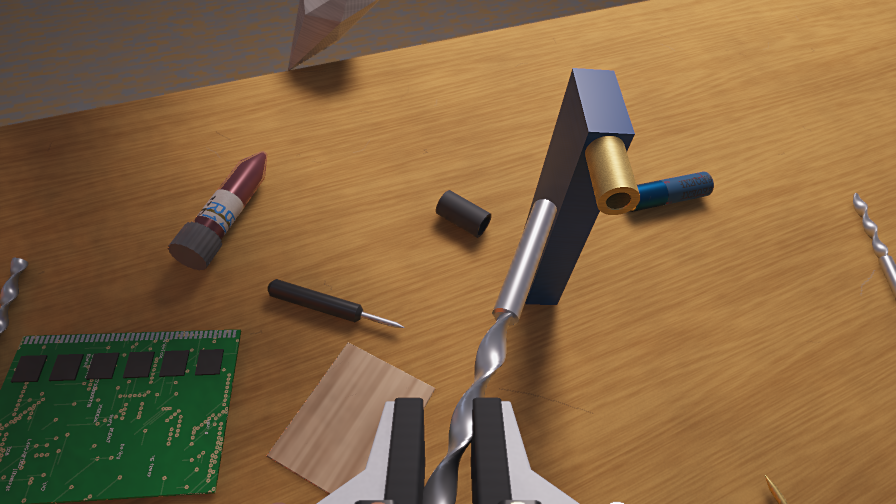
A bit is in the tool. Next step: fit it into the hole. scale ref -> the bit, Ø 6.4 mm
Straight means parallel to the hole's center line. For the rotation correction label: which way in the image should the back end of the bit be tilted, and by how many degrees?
Right, 19.9°
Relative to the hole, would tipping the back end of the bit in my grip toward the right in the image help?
Yes
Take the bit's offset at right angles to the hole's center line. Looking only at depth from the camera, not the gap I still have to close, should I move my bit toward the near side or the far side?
Toward the far side.
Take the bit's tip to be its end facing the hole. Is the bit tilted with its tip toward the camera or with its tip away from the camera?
It's tilted 9.1° with its tip away from the camera.
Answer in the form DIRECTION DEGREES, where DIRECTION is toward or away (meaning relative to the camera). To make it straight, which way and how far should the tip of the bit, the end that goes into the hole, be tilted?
toward 9.1
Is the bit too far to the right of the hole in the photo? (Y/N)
N
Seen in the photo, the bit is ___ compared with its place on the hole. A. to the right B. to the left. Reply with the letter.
B
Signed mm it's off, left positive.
20 mm
